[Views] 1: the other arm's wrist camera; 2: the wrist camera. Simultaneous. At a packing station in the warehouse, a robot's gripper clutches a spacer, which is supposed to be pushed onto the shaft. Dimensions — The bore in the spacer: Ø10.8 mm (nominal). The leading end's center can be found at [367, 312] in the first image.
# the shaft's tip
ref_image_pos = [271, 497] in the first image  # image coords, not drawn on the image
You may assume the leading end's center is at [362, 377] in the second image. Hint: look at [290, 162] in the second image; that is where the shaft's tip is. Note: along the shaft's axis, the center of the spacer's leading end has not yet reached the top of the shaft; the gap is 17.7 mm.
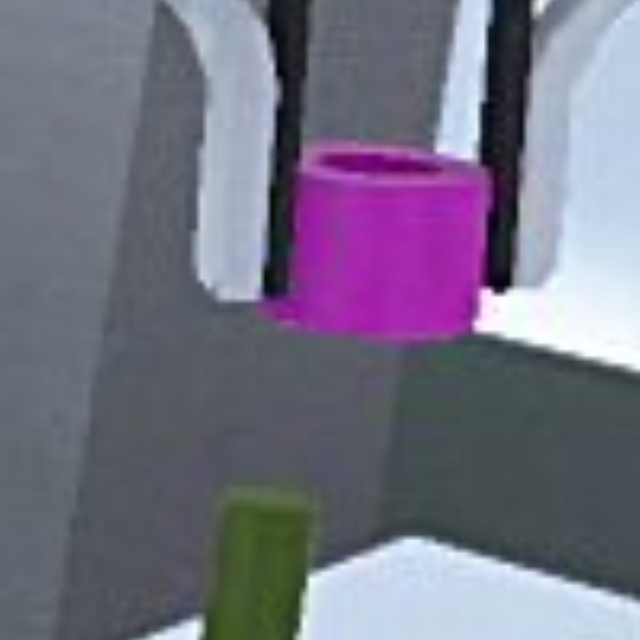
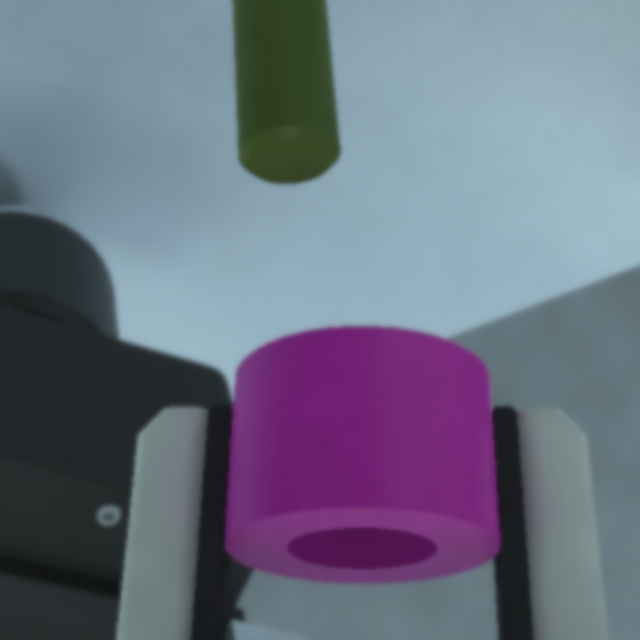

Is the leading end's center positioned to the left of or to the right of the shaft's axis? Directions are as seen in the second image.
Right
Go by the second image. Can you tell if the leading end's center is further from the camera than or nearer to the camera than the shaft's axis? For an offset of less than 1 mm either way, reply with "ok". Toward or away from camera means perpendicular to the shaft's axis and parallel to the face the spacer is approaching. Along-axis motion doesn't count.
Further
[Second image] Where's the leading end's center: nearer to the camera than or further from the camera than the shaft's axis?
Further
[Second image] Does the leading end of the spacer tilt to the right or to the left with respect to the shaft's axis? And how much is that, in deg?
5° right
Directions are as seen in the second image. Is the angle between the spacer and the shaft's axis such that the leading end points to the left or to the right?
Right
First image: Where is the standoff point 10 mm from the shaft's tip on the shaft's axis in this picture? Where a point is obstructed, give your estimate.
[290, 385]
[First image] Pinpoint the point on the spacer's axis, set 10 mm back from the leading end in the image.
[376, 198]
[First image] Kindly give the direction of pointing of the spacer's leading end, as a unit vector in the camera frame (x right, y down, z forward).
[-0.08, 1.00, 0.04]
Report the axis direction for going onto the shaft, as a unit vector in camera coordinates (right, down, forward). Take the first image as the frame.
[-0.16, 0.99, 0.00]
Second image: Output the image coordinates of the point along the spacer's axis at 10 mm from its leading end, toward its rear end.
[362, 507]
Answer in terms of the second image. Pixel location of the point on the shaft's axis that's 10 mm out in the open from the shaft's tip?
[297, 269]
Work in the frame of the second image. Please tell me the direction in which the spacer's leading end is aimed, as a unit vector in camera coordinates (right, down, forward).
[0.01, -0.82, 0.57]
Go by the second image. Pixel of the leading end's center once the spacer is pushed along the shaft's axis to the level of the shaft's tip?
[343, 181]
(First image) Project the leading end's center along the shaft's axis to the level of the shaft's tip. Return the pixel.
[335, 511]
